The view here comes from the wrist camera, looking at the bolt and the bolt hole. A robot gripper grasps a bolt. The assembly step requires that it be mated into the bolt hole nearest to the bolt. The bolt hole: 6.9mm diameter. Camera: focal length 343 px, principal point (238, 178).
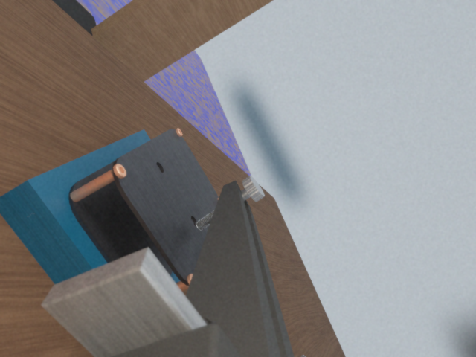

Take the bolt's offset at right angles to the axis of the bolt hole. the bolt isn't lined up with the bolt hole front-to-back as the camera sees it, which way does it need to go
back, away from the camera
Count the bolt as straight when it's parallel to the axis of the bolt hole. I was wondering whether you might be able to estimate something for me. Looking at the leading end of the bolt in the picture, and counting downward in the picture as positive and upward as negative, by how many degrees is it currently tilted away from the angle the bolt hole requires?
+7.6°
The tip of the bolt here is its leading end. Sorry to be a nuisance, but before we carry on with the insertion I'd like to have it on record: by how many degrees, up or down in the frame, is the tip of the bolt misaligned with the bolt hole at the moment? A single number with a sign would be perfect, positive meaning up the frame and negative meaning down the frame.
-7.6°
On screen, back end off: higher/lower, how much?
Higher, 7.6°
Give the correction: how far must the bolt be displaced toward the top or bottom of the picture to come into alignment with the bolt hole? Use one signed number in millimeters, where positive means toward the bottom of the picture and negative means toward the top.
-4.2 mm
